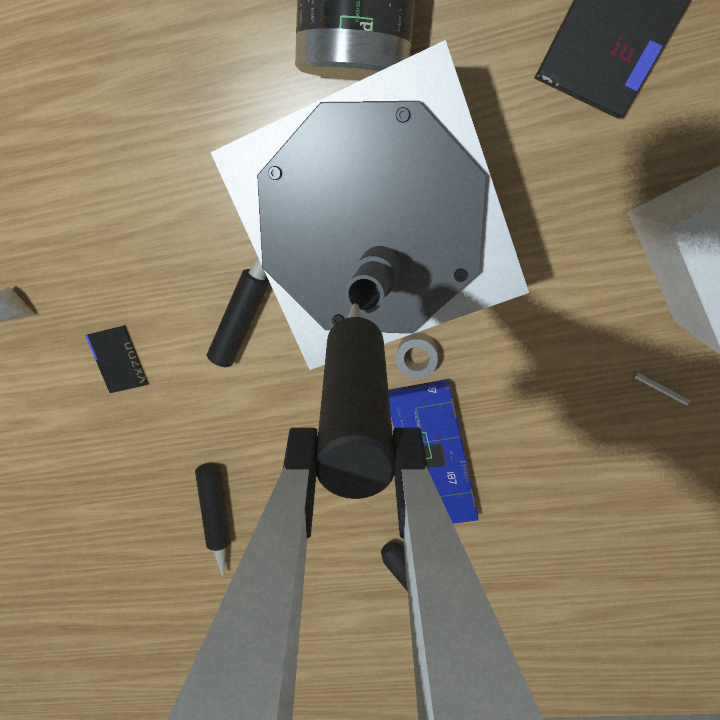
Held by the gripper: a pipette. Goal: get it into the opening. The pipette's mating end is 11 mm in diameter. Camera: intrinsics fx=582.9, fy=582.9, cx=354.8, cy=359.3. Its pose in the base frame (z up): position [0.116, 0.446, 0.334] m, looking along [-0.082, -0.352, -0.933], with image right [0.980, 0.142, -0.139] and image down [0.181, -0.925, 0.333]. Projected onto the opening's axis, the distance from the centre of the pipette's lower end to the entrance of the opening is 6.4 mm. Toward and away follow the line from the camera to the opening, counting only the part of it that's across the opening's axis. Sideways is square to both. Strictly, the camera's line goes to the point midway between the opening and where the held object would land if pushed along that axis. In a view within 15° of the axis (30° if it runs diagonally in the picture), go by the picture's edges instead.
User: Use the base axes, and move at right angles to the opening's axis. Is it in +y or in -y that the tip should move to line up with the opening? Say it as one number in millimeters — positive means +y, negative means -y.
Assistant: 3
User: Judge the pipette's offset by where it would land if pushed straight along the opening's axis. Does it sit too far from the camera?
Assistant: Yes.
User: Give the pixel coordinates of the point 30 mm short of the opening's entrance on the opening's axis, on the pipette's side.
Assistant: (352, 315)
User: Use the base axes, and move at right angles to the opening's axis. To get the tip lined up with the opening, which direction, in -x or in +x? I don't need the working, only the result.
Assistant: +x
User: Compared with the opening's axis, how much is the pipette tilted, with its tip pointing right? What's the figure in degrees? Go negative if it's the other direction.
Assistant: -11.2
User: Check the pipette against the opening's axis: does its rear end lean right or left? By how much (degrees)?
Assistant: 11.2° right
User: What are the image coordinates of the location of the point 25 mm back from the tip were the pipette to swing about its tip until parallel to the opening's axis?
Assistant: (344, 325)
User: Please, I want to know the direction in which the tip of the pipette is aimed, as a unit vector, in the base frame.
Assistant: [-0.16, 0.13, -0.98]
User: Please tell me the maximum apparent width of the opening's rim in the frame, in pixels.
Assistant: 32
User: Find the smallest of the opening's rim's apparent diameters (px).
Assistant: 31
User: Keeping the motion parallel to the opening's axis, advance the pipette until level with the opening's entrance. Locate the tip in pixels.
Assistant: (357, 302)
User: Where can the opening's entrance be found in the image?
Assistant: (364, 294)
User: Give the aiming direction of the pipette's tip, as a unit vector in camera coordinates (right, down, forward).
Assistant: [0.00, -0.48, 0.88]
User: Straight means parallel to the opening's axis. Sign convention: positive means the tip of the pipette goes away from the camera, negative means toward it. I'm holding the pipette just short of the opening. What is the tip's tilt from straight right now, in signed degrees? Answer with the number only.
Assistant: -4.2
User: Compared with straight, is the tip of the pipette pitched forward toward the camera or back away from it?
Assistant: The tip is pitched forward toward the camera.
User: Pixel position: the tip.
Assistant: (355, 306)
